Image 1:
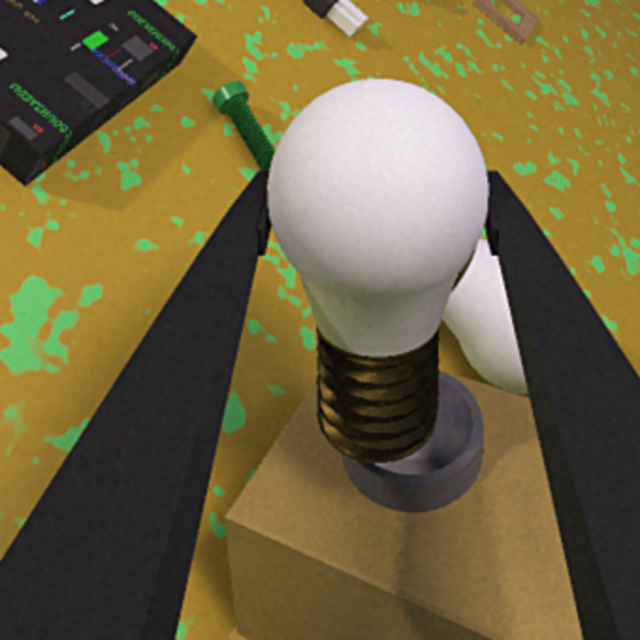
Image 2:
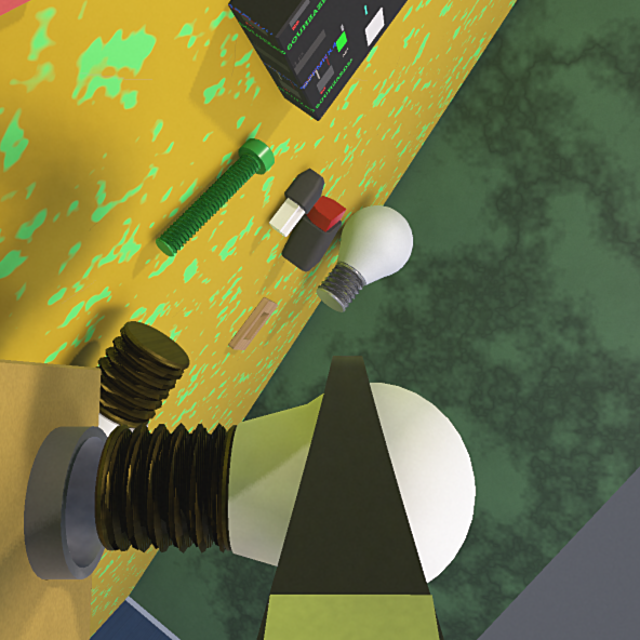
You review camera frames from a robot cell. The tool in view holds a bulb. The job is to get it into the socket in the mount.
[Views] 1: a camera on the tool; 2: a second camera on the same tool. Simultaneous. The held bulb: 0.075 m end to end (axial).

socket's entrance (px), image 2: (90, 500)
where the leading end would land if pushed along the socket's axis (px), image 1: (379, 445)
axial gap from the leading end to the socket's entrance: 8 mm
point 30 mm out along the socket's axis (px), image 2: (226, 498)

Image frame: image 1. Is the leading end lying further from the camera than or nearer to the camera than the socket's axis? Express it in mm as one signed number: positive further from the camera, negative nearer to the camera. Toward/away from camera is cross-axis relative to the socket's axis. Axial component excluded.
-6

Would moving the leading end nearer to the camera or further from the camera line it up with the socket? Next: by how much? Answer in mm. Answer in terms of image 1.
further, 6 mm

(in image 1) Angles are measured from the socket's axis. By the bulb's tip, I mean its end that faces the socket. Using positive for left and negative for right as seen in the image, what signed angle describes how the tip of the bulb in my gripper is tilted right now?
2°

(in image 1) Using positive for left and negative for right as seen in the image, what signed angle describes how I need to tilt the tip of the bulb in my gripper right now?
-2°
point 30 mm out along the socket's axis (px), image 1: (408, 306)
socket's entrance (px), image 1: (411, 419)
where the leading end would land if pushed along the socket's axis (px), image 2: (75, 486)

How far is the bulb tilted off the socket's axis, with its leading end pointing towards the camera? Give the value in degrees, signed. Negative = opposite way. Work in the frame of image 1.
1
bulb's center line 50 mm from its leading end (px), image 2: (353, 486)
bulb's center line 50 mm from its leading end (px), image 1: (377, 205)
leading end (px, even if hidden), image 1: (377, 415)
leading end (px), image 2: (113, 486)
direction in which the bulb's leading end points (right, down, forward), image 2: [-1.00, 0.00, 0.00]

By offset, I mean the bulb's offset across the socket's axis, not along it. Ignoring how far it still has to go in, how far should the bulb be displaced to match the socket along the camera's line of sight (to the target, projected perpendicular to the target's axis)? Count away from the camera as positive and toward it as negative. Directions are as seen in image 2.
+9 mm

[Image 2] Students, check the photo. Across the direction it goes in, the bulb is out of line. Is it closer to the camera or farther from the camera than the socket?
Closer
